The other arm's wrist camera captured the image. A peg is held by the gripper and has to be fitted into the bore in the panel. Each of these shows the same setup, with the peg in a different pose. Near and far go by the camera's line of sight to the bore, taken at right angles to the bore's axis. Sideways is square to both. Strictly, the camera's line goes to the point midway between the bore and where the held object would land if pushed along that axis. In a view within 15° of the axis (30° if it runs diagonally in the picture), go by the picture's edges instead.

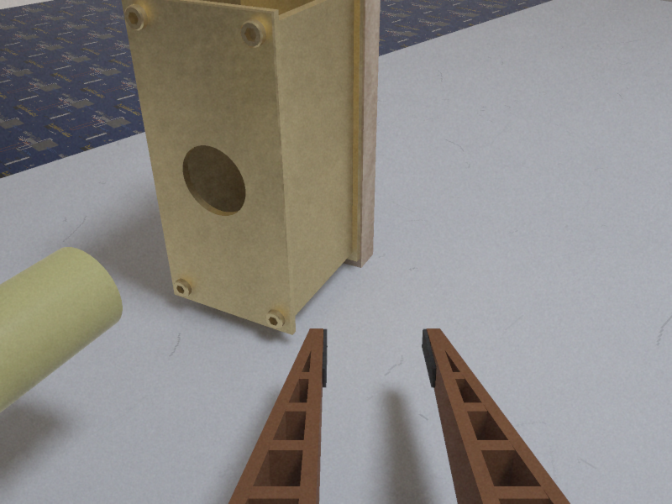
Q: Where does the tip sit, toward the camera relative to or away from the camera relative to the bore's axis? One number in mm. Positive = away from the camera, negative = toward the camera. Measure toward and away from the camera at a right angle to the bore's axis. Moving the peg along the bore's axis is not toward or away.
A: 2.8
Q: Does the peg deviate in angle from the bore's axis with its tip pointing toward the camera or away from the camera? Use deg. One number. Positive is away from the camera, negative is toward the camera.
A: 1
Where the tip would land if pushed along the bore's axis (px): [215, 195]

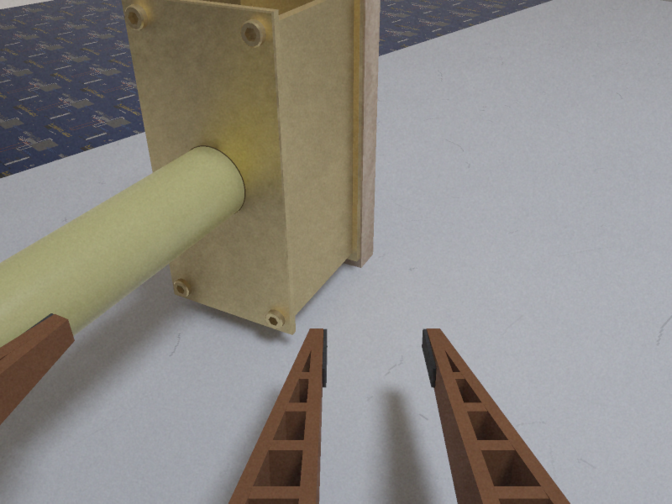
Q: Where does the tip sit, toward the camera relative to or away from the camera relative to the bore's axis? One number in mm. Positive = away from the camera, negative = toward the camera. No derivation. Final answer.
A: -0.1
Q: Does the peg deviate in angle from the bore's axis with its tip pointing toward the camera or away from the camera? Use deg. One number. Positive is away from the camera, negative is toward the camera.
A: 0
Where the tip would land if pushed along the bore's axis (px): [213, 181]

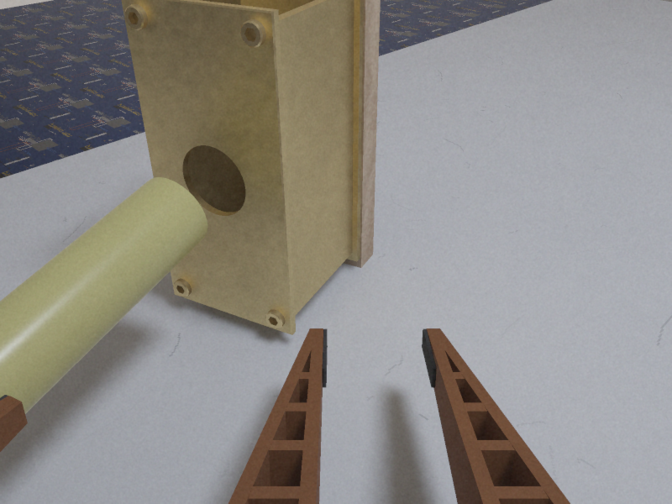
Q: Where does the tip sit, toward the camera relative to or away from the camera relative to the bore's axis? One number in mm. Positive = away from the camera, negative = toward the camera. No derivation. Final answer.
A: 4.9
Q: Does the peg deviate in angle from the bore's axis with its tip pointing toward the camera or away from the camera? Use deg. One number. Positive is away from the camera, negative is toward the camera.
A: -5
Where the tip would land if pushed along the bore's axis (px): [205, 189]

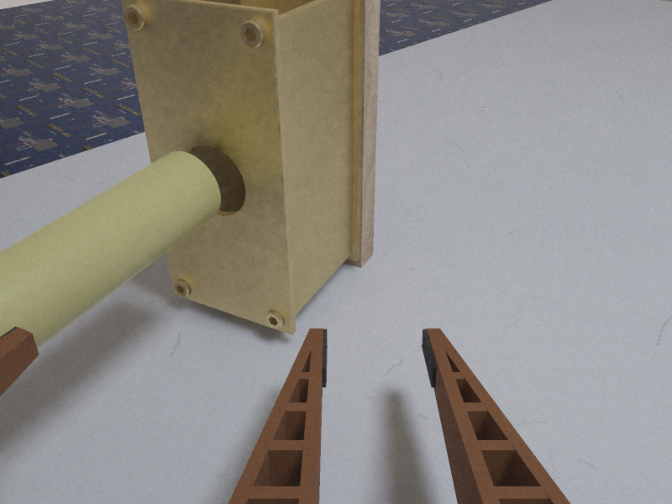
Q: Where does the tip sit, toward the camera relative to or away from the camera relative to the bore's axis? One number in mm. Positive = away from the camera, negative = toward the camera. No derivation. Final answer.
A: 3.3
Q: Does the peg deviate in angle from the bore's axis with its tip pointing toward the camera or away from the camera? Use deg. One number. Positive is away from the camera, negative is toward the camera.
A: -1
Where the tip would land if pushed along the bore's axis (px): [202, 178]

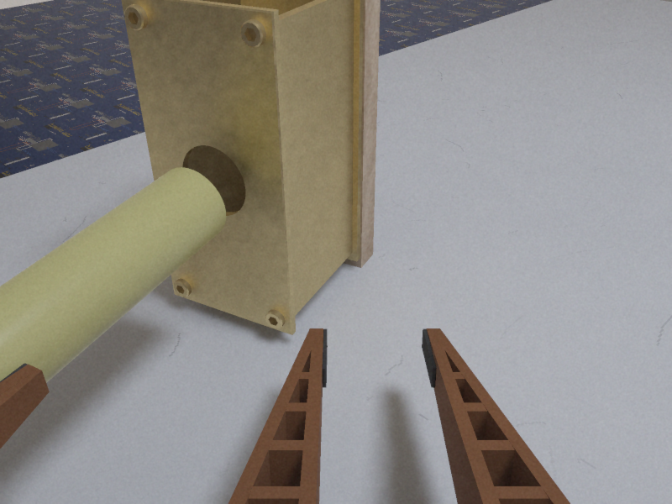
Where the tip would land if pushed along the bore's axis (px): [216, 187]

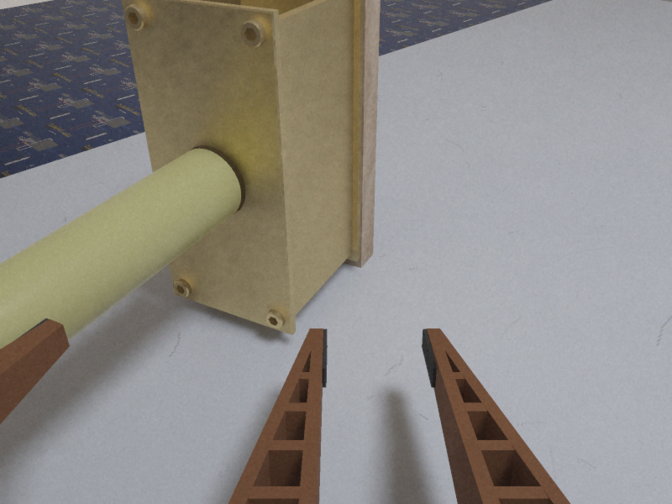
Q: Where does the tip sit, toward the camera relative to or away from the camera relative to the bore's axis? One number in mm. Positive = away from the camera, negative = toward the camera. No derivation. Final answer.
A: -0.2
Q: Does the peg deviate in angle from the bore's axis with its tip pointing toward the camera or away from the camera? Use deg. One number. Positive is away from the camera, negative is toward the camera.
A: 0
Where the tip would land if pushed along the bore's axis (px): [213, 181]

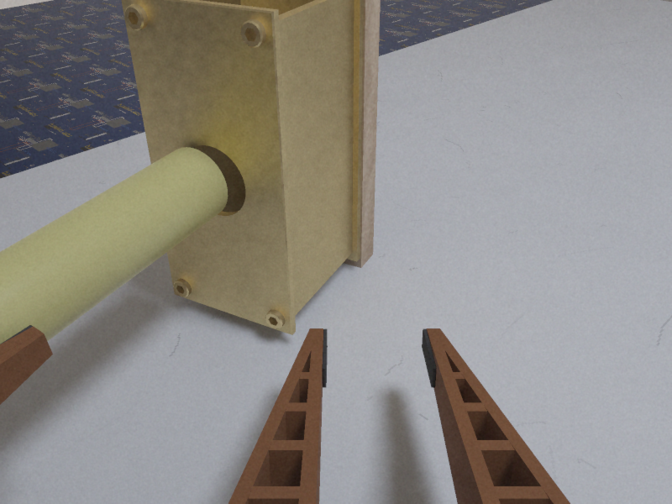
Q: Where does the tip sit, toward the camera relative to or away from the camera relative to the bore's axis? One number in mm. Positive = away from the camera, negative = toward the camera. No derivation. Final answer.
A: 4.0
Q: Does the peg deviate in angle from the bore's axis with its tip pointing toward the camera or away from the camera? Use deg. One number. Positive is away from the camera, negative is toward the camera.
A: 0
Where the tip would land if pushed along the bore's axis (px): [201, 179]
